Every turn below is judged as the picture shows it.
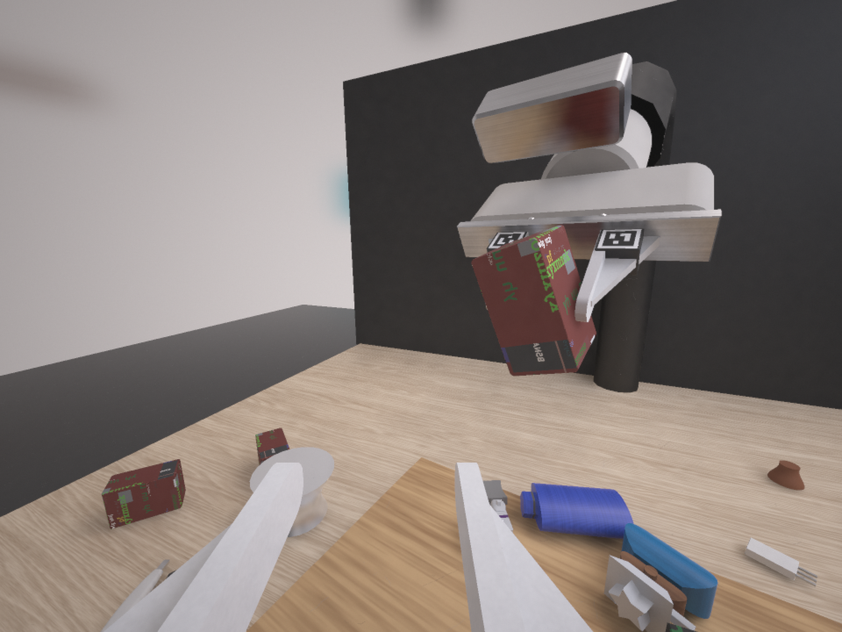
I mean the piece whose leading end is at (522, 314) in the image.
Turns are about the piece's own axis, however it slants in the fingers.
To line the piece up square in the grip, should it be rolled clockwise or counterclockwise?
Clockwise

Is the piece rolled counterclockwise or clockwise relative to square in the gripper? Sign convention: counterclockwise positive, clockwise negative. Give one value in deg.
18
